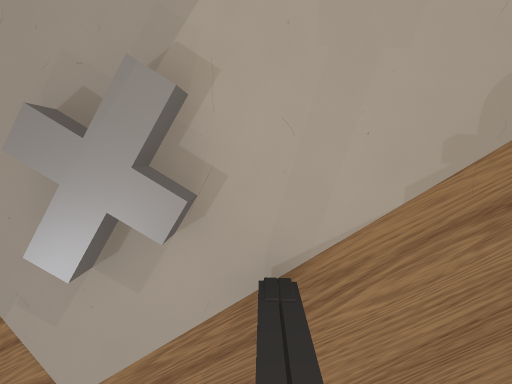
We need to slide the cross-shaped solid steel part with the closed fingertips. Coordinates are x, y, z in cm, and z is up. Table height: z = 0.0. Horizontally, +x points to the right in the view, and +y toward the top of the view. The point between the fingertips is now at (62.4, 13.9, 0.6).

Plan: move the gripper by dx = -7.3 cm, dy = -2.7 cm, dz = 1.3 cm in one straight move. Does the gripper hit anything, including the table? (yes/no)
no

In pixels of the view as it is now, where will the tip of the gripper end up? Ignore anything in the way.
(135, 353)

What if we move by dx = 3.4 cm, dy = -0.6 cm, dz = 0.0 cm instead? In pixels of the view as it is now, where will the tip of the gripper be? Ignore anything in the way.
(338, 304)
